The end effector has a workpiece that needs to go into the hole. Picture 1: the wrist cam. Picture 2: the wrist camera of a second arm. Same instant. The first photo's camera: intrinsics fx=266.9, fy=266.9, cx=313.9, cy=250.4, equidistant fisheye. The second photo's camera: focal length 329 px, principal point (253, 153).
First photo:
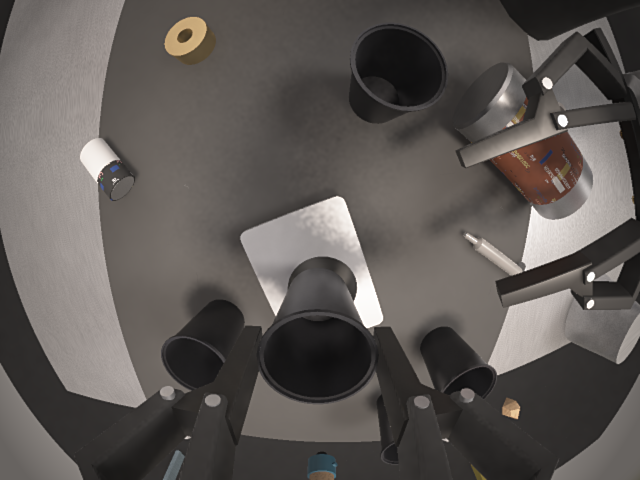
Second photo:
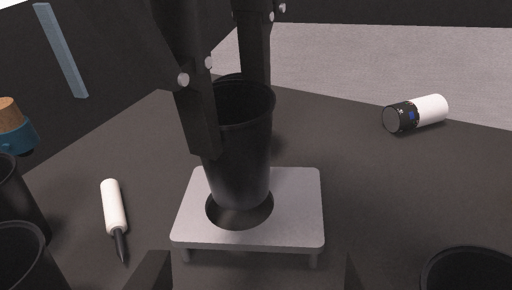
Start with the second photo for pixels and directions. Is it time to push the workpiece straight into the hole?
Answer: Yes. It's lined up and straight, so push it straight in.

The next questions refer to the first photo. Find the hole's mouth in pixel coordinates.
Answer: (322, 289)

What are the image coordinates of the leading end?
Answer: (318, 296)

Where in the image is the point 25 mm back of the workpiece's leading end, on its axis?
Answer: (318, 316)

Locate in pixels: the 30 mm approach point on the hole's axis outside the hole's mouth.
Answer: (323, 312)

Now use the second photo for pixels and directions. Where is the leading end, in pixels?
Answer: (240, 189)

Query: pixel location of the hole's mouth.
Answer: (239, 203)

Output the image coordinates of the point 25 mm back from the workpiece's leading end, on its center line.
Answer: (236, 158)

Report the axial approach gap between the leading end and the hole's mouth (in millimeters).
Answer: 10.1

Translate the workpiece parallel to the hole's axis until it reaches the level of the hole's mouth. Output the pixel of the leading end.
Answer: (242, 200)

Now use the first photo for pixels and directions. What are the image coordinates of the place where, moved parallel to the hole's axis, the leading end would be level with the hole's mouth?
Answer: (318, 289)

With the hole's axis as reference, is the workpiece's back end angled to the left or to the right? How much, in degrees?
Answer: 0.0 degrees
